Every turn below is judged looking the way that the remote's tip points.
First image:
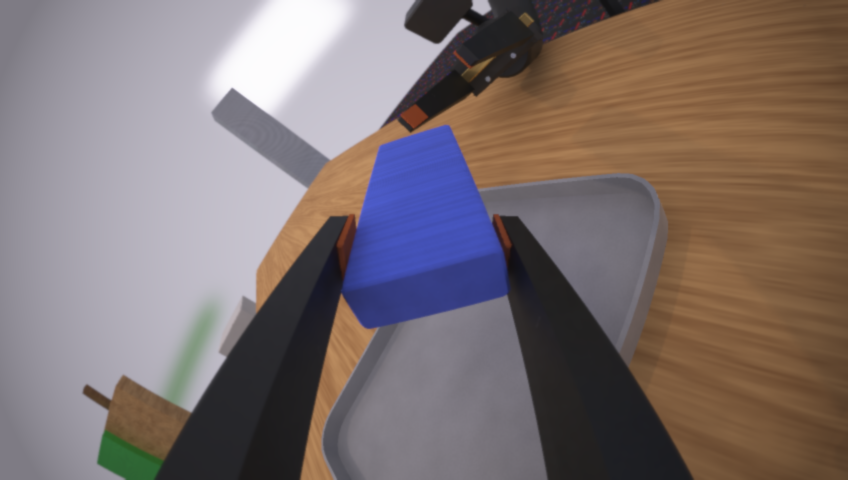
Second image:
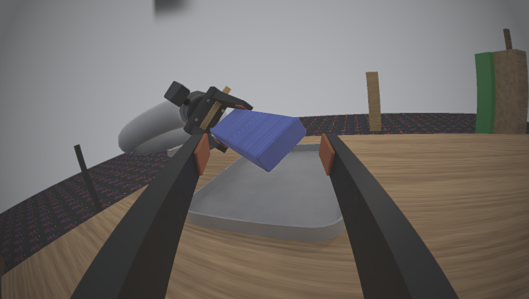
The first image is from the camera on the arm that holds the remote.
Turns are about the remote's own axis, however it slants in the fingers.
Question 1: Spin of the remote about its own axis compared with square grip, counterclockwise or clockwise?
Counterclockwise
